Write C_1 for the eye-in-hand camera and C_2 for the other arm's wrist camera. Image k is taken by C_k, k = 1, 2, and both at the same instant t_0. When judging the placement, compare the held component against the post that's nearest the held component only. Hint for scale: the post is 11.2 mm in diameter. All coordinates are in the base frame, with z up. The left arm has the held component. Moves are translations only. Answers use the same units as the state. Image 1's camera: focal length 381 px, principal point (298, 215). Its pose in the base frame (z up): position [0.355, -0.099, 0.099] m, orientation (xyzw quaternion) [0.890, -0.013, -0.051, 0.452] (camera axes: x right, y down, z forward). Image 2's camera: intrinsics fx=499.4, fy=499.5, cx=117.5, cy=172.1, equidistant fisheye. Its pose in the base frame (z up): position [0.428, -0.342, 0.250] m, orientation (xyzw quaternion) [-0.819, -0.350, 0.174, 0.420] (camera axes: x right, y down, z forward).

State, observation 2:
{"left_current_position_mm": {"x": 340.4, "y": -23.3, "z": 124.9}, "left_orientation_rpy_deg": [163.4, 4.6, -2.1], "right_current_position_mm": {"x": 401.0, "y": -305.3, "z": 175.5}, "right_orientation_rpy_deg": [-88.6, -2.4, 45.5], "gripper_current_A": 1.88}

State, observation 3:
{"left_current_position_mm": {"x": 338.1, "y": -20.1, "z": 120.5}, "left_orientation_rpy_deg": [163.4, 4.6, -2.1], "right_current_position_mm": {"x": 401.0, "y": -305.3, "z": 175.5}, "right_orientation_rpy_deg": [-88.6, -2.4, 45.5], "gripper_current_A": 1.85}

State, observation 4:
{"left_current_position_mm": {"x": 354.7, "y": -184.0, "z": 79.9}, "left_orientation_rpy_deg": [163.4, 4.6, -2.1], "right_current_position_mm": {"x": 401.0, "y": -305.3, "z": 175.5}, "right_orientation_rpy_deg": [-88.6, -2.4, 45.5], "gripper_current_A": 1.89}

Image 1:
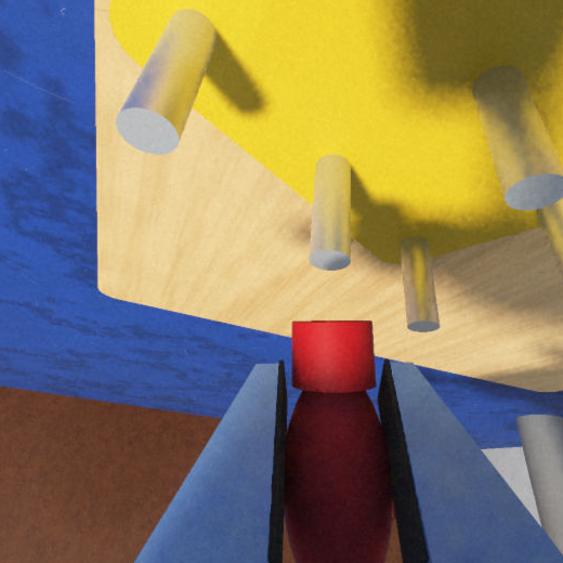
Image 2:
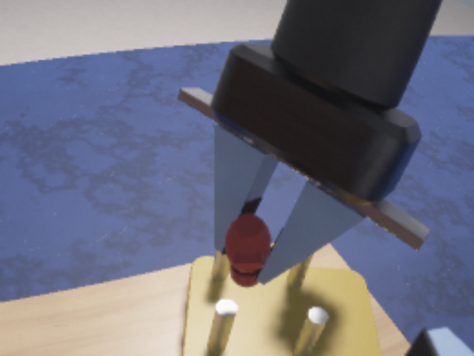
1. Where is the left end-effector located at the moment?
{"x": 354.7, "y": -184.0, "z": 79.9}
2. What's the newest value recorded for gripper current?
1.89 A
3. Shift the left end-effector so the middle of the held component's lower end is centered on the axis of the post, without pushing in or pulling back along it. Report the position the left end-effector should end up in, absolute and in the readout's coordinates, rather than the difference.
{"x": 353.6, "y": -194.2, "z": 79.9}
